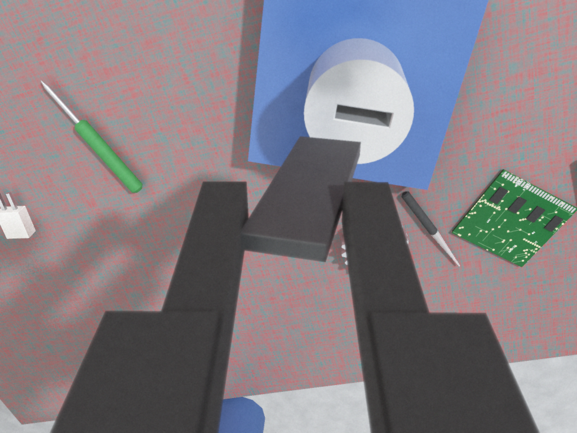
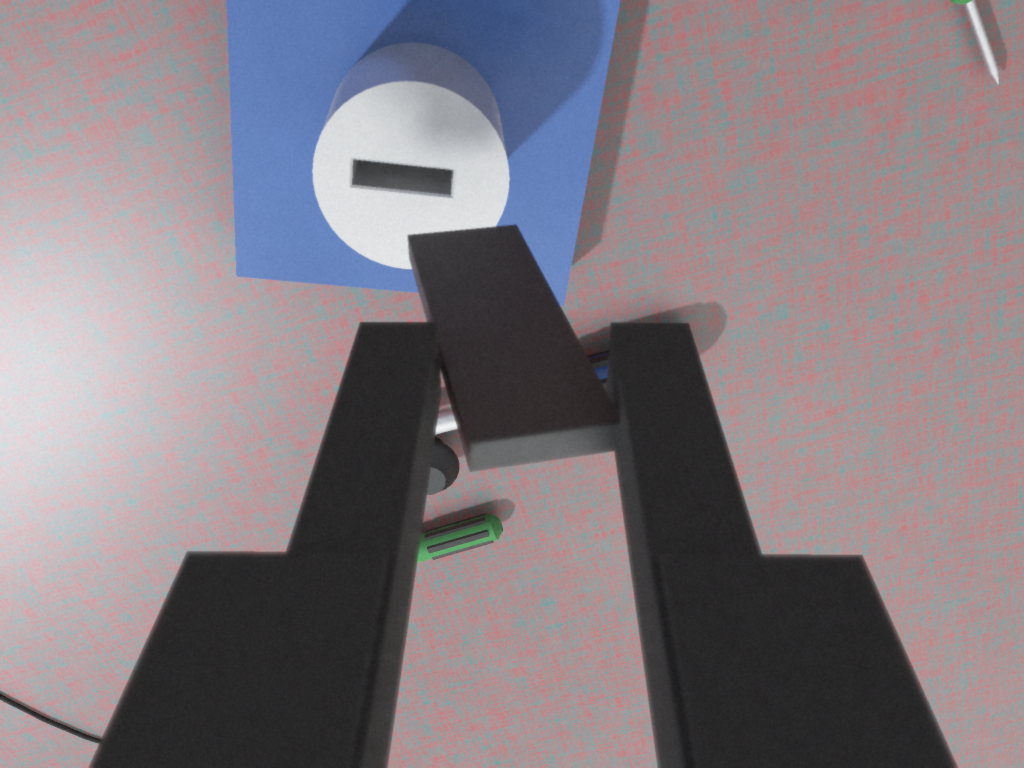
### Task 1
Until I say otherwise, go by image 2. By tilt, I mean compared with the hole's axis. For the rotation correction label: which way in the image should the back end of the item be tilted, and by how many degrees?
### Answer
Left, 9°
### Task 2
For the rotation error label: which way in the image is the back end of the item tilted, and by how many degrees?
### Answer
Right, 9°
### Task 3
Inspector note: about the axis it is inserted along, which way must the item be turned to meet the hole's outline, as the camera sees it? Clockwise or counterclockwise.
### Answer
clockwise
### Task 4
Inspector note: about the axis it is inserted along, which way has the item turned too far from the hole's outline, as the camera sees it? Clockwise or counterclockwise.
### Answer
counterclockwise
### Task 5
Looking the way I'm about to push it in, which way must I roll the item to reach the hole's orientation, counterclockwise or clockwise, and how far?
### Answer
Clockwise, 8°.
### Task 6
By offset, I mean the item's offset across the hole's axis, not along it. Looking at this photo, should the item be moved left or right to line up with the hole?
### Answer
It should be moved left.
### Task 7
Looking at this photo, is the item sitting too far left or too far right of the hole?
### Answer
It's sitting too far right.
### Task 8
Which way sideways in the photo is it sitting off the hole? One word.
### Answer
right
